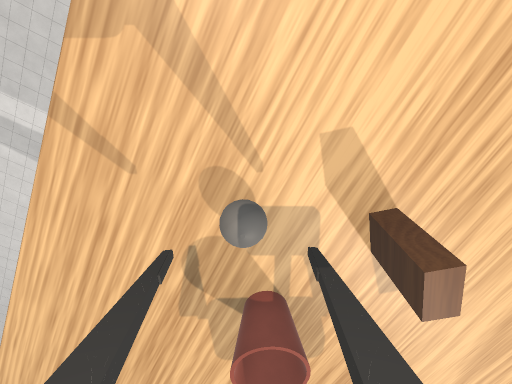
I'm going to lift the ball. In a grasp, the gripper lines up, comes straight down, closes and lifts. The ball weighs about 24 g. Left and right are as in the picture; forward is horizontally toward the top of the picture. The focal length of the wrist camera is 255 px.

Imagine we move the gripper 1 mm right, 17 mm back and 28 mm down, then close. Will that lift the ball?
No

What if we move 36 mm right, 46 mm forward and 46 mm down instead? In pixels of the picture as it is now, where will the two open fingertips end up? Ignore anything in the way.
(223, 176) and (341, 174)

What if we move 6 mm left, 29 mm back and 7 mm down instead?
(172, 276) and (296, 274)

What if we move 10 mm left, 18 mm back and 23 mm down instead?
(171, 254) and (289, 251)

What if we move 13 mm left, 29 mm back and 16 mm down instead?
(167, 270) and (286, 267)
